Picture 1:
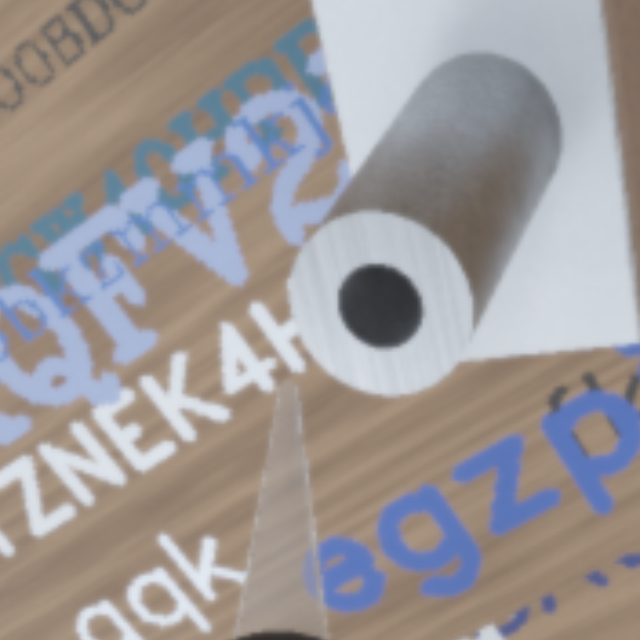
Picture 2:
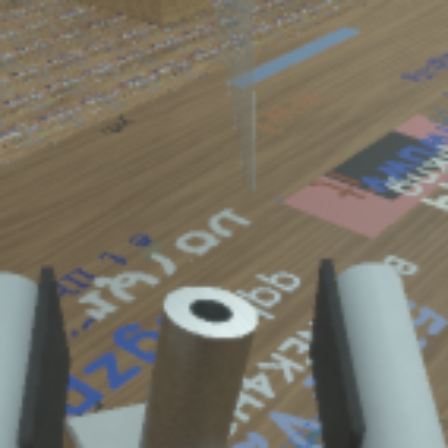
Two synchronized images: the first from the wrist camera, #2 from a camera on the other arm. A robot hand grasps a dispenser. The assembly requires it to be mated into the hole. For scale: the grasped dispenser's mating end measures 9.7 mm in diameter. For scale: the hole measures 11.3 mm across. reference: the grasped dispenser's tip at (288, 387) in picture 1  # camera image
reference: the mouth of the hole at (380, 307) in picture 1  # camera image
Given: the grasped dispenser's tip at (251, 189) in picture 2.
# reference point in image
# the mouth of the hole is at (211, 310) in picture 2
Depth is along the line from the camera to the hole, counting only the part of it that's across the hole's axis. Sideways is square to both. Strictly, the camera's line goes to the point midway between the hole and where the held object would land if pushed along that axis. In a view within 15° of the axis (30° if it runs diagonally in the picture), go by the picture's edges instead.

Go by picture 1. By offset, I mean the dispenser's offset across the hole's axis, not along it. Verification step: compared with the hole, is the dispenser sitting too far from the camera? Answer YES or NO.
NO
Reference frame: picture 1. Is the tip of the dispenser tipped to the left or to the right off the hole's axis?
Left
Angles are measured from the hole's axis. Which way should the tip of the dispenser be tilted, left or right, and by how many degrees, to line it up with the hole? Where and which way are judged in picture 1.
Right, 16 degrees
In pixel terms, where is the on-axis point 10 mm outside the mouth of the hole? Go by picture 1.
(358, 343)
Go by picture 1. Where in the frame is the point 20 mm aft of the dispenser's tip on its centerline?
(285, 491)
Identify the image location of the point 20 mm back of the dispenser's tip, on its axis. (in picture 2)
(243, 103)
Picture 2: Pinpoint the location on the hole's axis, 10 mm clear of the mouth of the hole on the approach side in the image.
(218, 276)
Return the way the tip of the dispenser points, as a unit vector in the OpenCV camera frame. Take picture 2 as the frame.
[0.10, 0.83, 0.54]
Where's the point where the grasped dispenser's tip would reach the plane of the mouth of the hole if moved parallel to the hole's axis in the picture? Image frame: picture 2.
(220, 329)
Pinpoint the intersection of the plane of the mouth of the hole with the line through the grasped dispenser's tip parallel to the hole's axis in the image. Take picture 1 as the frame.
(381, 242)
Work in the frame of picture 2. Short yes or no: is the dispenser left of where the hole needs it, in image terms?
No
